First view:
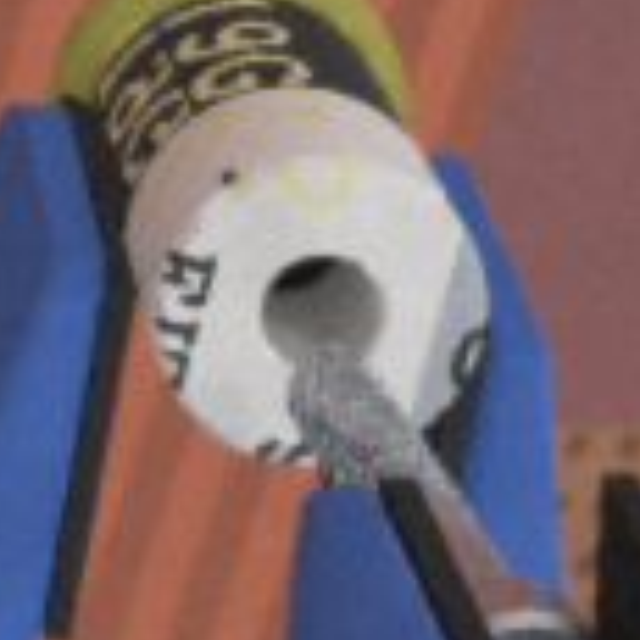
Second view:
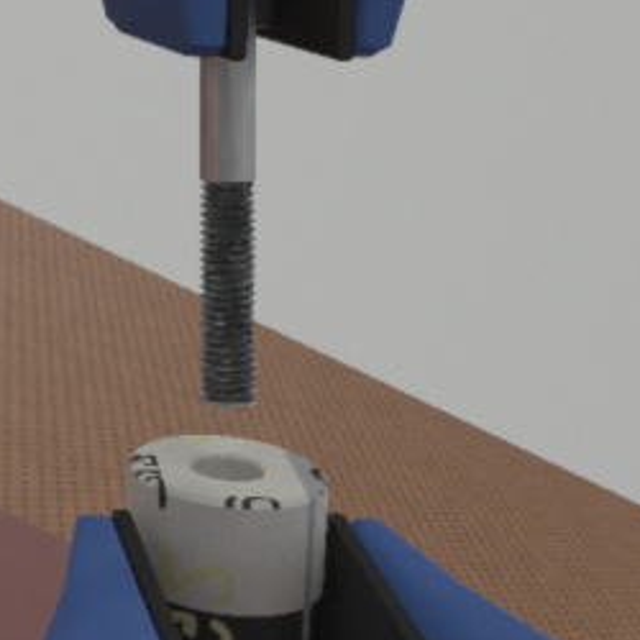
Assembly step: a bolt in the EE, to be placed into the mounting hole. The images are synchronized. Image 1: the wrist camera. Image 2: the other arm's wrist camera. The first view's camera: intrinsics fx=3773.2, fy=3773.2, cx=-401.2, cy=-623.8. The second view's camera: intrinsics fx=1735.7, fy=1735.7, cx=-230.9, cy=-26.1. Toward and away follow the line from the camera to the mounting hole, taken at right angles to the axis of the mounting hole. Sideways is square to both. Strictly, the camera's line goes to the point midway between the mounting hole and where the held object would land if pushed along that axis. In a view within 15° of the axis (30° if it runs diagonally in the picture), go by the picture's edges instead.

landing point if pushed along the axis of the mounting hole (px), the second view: (224, 472)
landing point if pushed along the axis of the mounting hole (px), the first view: (307, 338)
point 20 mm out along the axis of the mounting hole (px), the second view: (239, 191)
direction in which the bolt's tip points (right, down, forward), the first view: [-0.02, -0.07, 1.00]
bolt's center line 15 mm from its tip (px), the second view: (227, 190)
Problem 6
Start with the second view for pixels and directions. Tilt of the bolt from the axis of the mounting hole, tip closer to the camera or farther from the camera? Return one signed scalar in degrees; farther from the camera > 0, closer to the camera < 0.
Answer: -6
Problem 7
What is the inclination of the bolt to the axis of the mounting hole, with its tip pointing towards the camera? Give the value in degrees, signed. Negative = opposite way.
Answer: 6
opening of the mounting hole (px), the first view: (322, 315)
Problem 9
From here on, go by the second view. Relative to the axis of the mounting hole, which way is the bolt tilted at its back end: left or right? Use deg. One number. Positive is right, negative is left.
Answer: -3
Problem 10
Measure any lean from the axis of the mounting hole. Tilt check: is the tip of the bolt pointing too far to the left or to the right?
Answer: right
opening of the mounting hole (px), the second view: (226, 466)
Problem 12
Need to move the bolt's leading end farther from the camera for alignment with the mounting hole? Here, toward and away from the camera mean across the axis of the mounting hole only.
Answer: yes
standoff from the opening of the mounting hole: 5.0 mm
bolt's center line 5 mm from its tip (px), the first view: (360, 437)
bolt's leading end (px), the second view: (227, 402)
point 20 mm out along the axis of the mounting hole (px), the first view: (436, 555)
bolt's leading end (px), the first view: (333, 394)
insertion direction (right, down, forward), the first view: [-0.02, -0.19, 0.98]
